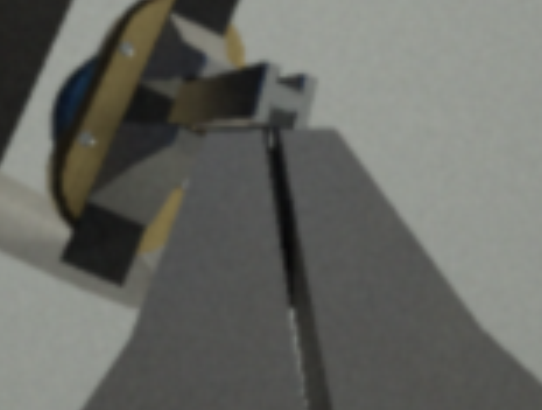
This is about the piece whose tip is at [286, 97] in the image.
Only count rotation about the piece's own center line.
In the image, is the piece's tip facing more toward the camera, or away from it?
Toward
